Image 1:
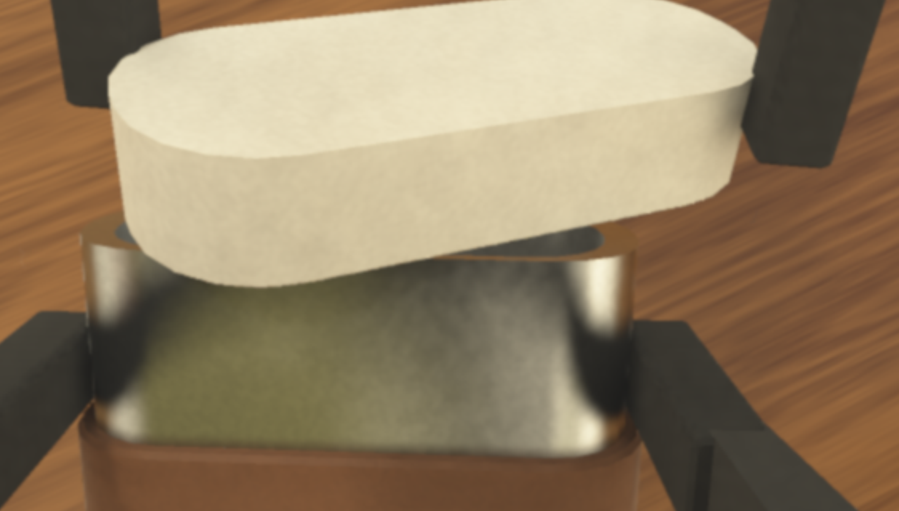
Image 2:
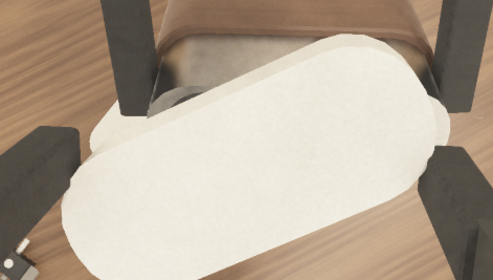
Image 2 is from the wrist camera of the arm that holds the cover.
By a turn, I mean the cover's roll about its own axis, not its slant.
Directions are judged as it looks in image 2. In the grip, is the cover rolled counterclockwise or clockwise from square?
counterclockwise

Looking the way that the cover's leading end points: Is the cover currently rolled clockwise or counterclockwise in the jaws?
counterclockwise

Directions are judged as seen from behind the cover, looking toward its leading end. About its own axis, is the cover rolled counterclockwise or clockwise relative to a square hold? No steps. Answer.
counterclockwise
